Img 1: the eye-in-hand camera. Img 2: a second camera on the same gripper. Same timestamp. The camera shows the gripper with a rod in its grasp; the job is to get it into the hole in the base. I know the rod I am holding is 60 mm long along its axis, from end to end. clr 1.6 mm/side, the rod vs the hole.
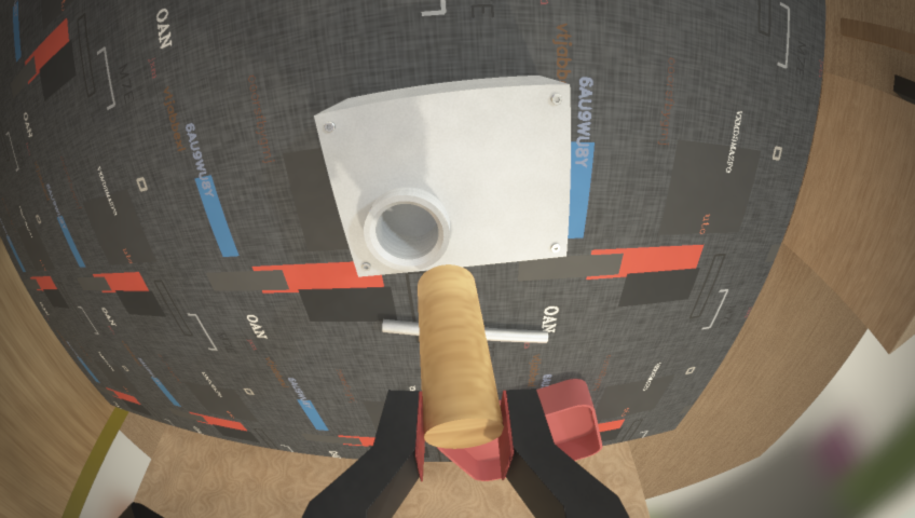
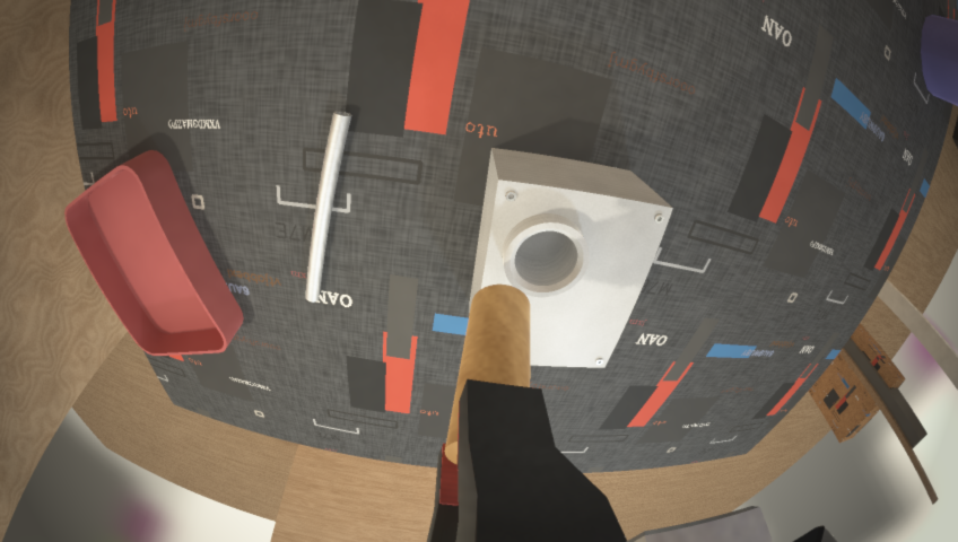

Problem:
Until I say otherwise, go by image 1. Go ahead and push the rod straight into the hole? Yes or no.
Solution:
No. Tilt the rod's tail end 6° left and 5° to the near side, pivoting on its tip. Move the rod 17.5 mm left and 13.4 mm to the near side. Then guide it straight in.
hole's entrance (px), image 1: (406, 235)
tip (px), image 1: (446, 286)
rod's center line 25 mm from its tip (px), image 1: (452, 337)
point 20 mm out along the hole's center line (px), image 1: (400, 263)
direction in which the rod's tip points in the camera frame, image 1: [-0.09, -0.62, 0.78]
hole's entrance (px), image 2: (547, 262)
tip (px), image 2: (500, 307)
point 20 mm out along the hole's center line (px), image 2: (557, 292)
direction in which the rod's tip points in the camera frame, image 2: [0.12, -0.59, 0.80]
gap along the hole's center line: 12.9 mm
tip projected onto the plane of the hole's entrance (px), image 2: (498, 287)
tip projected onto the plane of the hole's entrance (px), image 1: (446, 267)
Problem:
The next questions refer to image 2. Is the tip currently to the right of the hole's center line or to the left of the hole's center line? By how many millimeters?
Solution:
21.0 mm left
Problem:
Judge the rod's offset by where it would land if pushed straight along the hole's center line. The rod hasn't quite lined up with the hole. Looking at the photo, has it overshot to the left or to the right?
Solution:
It has overshot to the left.
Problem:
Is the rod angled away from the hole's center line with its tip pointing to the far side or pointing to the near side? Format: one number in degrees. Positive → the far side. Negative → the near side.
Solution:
-2
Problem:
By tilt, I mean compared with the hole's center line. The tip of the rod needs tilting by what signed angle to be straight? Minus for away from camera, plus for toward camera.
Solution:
-2°
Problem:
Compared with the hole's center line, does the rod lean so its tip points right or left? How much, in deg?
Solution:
8° right
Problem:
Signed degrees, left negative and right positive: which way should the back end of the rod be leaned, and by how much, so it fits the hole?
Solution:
+8°
